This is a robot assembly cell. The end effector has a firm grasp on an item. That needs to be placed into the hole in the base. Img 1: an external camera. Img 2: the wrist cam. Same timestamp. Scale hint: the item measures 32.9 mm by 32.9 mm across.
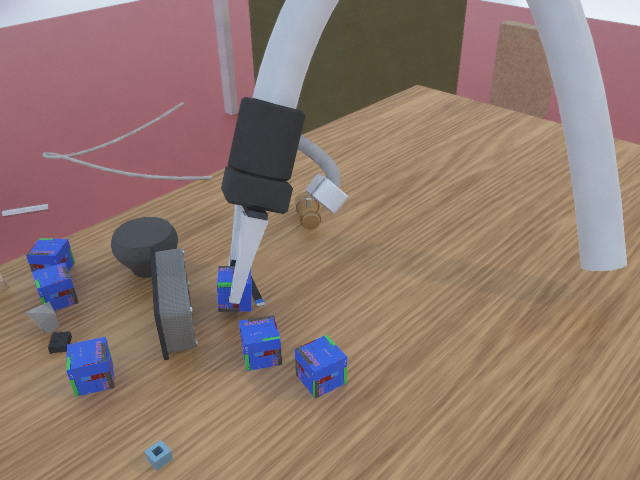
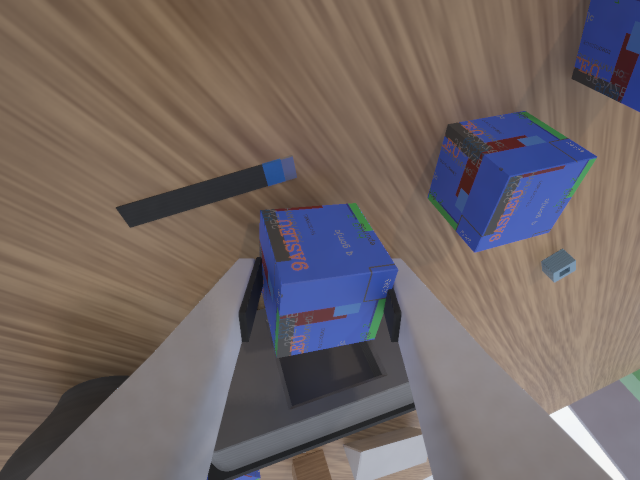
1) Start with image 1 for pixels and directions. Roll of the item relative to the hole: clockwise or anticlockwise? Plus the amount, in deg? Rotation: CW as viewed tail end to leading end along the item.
Clockwise, 2.3°
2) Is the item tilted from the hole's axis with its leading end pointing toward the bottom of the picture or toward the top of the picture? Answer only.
Up
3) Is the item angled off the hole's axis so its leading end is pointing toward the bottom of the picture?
No
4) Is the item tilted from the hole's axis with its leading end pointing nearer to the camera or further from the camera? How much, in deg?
Further, 4.9°
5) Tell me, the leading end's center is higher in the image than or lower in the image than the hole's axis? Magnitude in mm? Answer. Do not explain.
Higher, 2.0 mm
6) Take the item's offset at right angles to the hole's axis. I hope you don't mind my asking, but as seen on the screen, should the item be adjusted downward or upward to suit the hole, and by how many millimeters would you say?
Downward, 2.0 mm
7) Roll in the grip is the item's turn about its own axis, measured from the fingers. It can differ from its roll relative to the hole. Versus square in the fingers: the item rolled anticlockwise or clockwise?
Anticlockwise
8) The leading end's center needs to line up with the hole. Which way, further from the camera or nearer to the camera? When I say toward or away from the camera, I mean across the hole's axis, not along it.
Nearer
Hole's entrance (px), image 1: [189, 295]
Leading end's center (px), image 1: [218, 288]
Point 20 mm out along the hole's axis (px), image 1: [209, 292]
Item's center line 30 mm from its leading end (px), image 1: [248, 288]
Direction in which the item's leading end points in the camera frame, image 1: [-0.99, 0.01, -0.11]
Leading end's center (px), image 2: [313, 309]
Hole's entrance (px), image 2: [322, 346]
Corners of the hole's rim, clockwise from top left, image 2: [269, 321], [347, 298], [382, 372], [291, 404]
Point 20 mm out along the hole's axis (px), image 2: [322, 320]
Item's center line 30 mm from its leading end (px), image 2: [323, 244]
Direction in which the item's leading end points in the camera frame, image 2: [-0.11, 0.77, 0.63]
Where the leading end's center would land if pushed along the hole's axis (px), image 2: [315, 348]
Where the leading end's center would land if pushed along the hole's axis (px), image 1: [188, 293]
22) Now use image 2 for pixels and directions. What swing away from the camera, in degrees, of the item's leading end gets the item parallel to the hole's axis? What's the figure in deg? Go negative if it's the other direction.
6.4
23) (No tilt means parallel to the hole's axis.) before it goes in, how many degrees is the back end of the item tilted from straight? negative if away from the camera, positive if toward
-6.4°
